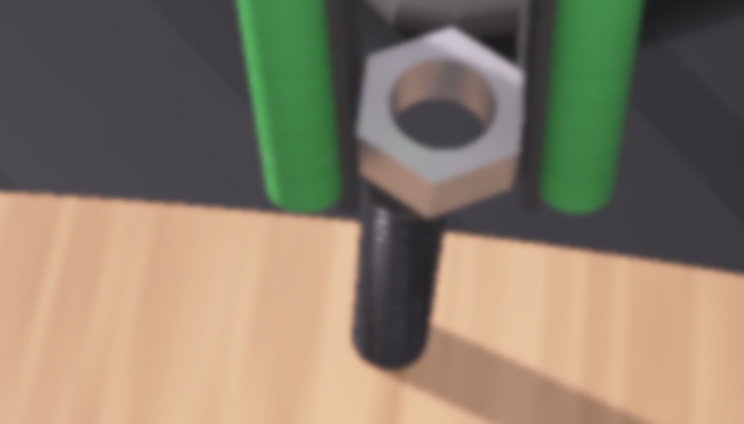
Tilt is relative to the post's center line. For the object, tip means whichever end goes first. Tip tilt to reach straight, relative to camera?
12° toward the camera.

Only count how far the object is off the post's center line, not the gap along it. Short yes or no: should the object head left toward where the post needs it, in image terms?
Yes

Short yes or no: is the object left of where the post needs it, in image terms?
No

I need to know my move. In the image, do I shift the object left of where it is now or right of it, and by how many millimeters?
Left of it, 2.1 mm

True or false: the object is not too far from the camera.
False

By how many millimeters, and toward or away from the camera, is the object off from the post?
1.3 mm away from the camera.
